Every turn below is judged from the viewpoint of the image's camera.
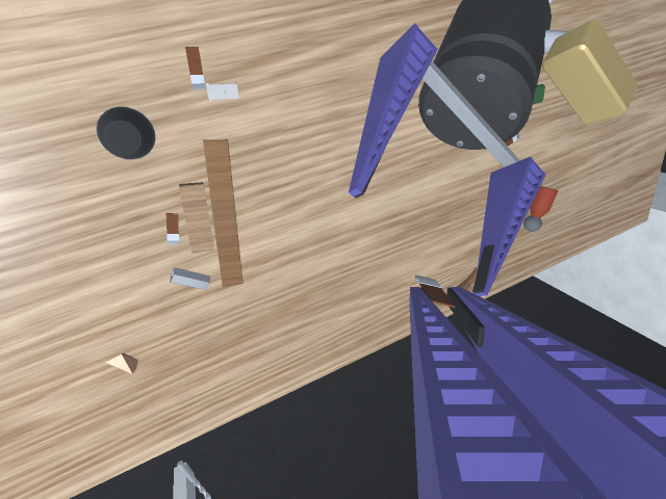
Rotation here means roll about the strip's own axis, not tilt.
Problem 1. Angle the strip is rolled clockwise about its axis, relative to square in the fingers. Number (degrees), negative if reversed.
14
